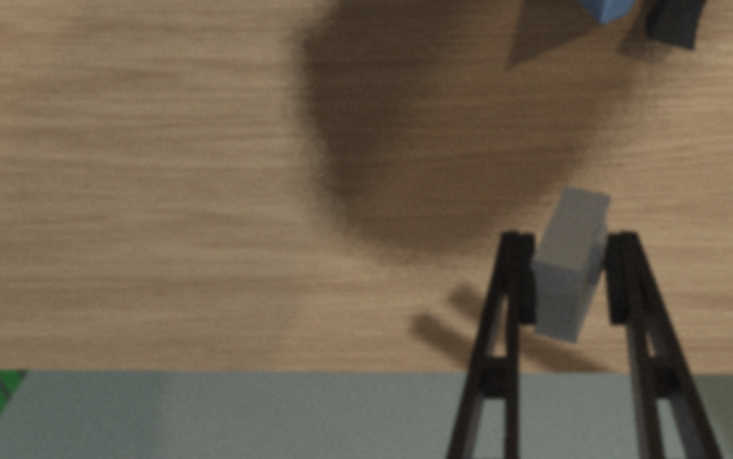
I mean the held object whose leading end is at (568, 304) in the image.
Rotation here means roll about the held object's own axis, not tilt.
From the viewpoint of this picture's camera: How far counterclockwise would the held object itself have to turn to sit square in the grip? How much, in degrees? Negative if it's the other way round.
+19
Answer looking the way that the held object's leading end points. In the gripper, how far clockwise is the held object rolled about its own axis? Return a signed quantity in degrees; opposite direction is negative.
+19
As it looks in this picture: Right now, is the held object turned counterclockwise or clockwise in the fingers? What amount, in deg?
19 deg clockwise
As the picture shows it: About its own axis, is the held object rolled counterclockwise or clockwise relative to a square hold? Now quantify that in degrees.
19 deg clockwise
